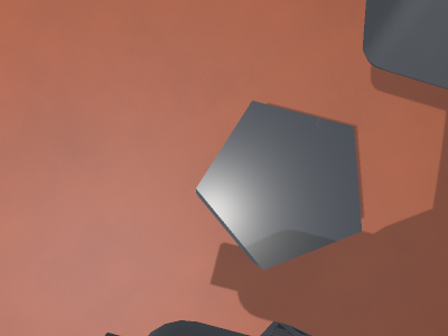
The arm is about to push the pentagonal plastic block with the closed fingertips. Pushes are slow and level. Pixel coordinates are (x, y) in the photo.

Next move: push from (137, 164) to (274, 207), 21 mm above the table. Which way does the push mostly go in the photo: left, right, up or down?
right

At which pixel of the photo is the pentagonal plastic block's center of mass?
(277, 186)

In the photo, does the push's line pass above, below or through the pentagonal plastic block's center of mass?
Below it

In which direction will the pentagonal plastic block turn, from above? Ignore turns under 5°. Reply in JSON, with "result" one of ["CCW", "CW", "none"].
{"result": "CCW"}
